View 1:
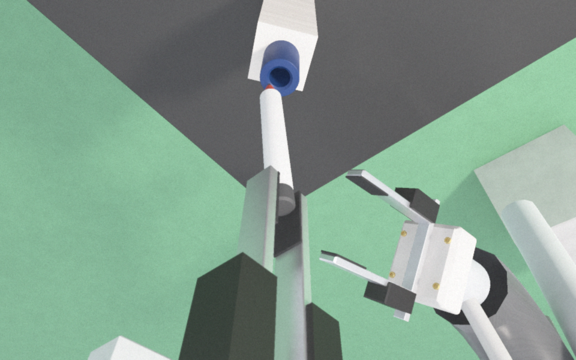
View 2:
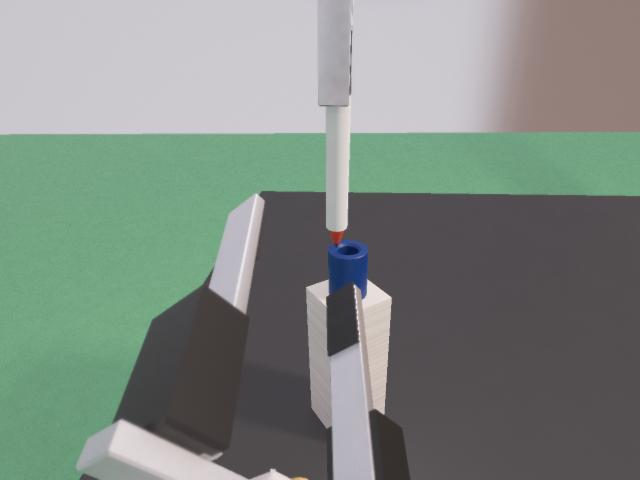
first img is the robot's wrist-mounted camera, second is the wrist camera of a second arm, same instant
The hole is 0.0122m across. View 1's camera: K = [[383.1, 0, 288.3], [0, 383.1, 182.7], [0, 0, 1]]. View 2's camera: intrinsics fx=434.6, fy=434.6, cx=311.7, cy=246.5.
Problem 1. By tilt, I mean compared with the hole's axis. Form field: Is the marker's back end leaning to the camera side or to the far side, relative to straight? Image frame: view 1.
The back end leans 4° to the far side.
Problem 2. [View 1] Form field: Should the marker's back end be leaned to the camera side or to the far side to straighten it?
The back end should be leaned 4° to the camera side.
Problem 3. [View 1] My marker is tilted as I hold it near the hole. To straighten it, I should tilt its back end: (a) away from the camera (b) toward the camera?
b
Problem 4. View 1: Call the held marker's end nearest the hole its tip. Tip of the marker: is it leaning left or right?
Left.
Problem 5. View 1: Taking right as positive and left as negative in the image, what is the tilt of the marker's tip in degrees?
-7°
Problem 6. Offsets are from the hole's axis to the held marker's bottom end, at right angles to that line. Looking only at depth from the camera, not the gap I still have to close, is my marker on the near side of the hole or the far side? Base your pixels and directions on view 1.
It's on the far side.
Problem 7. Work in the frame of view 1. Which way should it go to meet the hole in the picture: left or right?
Right
